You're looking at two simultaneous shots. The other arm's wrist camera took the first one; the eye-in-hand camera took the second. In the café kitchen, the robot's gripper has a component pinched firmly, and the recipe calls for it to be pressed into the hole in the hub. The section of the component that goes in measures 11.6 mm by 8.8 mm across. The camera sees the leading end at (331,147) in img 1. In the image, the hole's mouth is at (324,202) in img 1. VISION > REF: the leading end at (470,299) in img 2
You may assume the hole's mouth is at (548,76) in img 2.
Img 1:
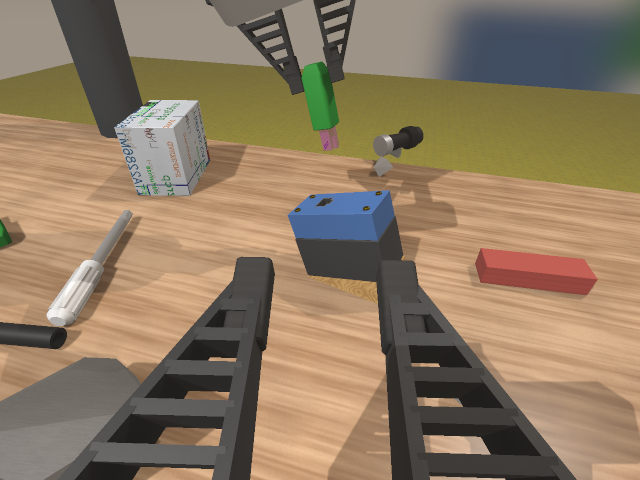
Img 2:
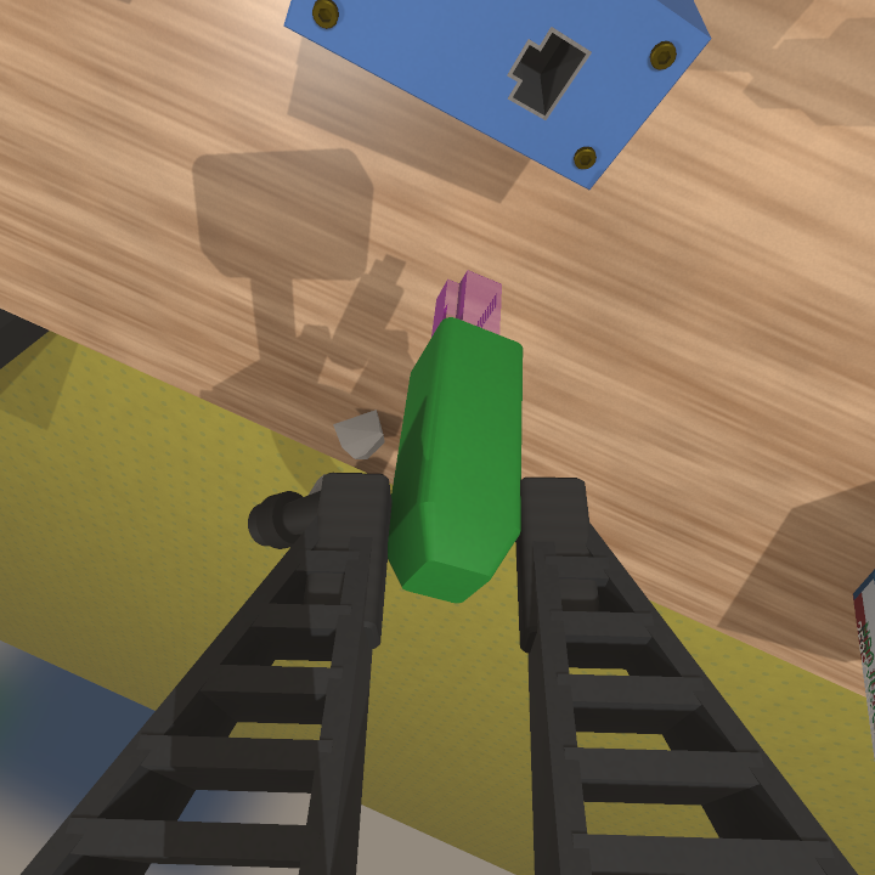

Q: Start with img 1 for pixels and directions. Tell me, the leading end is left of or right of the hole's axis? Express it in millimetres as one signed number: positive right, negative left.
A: 14.9
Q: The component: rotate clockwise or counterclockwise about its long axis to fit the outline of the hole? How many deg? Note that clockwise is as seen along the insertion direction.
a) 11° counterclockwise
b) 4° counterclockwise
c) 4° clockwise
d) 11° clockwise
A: c
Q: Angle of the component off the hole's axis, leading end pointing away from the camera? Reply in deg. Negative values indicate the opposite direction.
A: 2
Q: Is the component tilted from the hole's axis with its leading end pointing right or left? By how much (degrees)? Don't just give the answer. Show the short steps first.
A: Leading end at (331,147)
50 mm back along its center line: (315,71)
If it were straight, that would be at (310,72)
The difference has a component of 4.2 px right
At about 1.57 px/mm, that's 4.2 / 1.57 = 2.7 mm
Its rear end leans asin(2.7 / 50) = 3° that way, so its leading end points left
So: left, 3°
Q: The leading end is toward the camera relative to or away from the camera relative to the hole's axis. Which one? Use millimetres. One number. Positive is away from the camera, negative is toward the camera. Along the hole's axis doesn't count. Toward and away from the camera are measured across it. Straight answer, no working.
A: 23.6
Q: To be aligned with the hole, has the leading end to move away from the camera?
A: no
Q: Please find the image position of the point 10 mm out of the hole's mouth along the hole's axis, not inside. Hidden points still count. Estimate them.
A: (320,188)
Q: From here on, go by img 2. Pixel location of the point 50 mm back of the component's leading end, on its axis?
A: (448,551)
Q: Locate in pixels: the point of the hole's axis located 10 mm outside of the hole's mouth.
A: (552,106)
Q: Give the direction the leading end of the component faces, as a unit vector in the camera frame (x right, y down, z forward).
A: [0.08, -0.79, 0.60]
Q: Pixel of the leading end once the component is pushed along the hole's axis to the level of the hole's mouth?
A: (470,202)
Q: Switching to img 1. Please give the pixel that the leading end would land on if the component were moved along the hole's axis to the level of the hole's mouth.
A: (340,185)
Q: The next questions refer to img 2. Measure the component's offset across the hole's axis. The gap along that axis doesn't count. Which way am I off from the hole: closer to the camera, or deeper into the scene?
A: Deeper into the scene.
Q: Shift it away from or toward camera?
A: Toward
